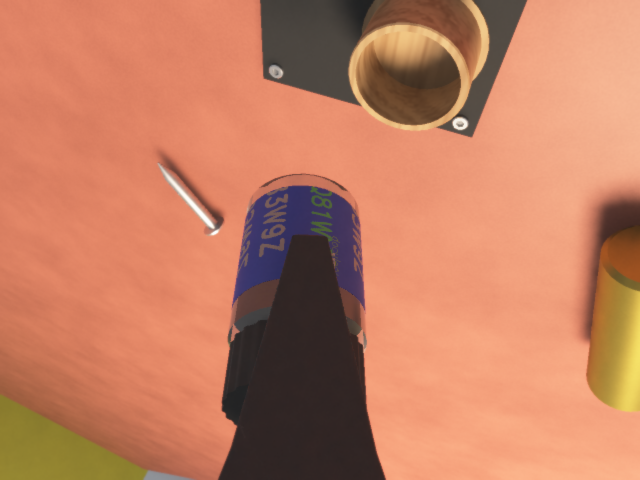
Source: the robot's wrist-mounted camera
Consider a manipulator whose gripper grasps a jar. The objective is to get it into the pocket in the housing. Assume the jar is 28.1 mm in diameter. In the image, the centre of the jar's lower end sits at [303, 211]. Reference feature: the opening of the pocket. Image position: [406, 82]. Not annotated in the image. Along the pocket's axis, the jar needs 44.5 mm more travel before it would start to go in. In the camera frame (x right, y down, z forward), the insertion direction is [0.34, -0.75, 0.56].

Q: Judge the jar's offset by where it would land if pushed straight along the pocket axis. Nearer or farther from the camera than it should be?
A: farther

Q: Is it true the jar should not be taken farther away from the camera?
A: Yes

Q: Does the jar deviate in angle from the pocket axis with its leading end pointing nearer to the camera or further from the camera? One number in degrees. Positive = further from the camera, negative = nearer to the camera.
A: +11

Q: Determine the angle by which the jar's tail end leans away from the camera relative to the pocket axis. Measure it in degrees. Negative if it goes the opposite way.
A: -11

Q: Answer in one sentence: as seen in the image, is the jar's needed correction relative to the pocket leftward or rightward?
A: Its needed correction is rightward.

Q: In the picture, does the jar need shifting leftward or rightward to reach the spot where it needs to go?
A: It needs shifting rightward.

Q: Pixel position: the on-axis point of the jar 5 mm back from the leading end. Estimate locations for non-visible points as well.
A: [302, 225]

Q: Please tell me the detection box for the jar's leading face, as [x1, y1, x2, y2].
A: [256, 174, 351, 242]

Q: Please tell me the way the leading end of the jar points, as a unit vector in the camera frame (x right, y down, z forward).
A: [0.01, -0.74, 0.67]

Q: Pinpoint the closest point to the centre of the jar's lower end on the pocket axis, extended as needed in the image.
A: [358, 194]

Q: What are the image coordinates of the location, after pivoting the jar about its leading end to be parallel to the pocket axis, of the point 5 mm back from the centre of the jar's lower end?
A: [296, 225]

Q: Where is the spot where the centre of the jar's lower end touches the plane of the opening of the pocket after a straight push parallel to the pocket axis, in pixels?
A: [356, 105]
